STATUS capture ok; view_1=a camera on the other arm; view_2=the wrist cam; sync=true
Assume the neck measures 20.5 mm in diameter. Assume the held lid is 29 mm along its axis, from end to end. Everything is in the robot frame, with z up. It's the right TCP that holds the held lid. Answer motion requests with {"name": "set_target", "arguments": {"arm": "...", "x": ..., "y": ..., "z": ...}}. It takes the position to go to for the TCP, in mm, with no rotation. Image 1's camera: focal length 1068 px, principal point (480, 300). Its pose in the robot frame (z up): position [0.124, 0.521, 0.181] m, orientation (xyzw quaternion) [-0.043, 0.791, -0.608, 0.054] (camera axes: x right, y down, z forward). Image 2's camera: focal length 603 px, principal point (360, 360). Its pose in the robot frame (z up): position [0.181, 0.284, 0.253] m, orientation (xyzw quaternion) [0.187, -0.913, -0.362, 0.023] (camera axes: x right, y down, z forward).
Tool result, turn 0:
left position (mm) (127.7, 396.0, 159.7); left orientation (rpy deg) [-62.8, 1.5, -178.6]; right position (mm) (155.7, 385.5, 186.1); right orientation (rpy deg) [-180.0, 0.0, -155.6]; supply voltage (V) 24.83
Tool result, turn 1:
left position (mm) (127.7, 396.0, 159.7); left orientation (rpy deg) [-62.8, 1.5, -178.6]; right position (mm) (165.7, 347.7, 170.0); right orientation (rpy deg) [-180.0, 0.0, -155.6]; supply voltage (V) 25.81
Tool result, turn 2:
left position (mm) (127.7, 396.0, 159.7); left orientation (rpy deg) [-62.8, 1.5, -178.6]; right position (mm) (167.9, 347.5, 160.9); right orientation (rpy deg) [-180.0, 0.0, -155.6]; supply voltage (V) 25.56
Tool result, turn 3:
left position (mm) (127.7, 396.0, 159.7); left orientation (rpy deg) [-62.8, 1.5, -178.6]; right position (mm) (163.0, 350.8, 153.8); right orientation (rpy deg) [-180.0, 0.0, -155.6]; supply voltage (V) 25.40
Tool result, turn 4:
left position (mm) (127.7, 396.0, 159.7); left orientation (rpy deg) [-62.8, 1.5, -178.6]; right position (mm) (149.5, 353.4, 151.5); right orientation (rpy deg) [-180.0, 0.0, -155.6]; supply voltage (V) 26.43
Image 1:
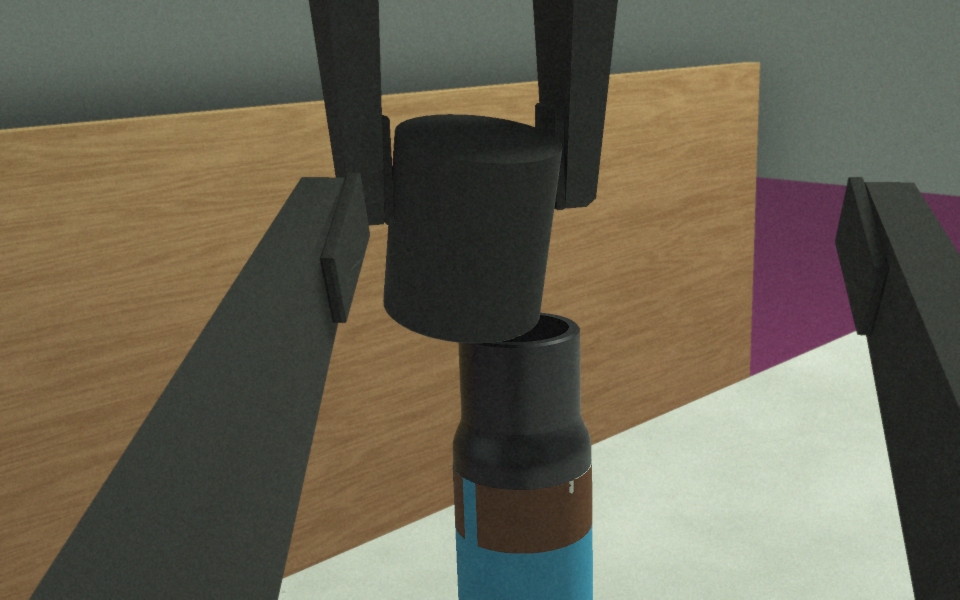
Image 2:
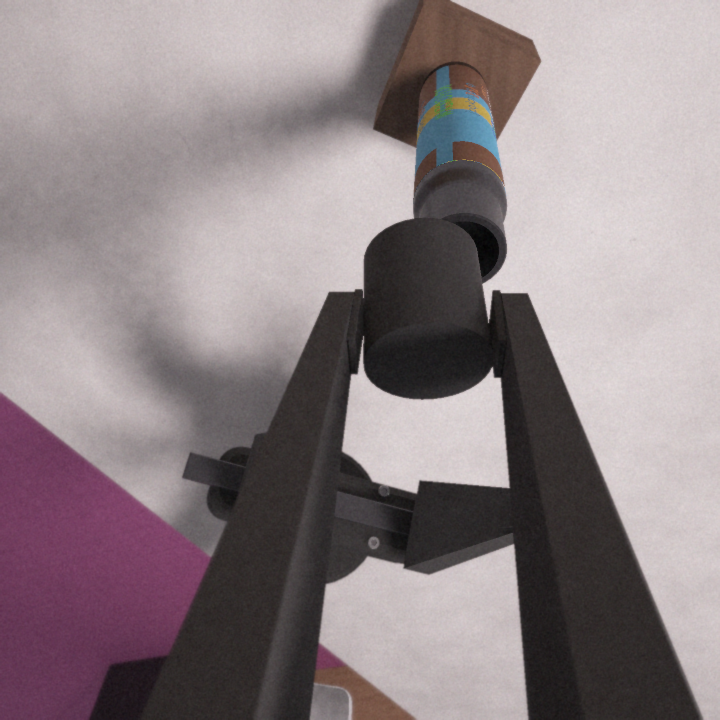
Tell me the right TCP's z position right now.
151.5
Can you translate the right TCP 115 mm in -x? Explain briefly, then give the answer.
Now at (149.5, 353.4, 151.5)
Move by (-115.0, 0.0, 0.0)
x: 149.5 - 115.0 = 34.5
y: 353.4 + 0.0 = 353.4
z: 151.5 + 0.0 = 151.5
Final answer: {"name": "set_target", "arguments": {"arm": "right", "x": 34.5, "y": 353.4, "z": 151.5}}
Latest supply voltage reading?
26.43 V
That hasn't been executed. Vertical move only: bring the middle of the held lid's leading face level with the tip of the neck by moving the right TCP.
{"name": "set_target", "arguments": {"arm": "right", "x": 149.5, "y": 353.4, "z": 147.3}}
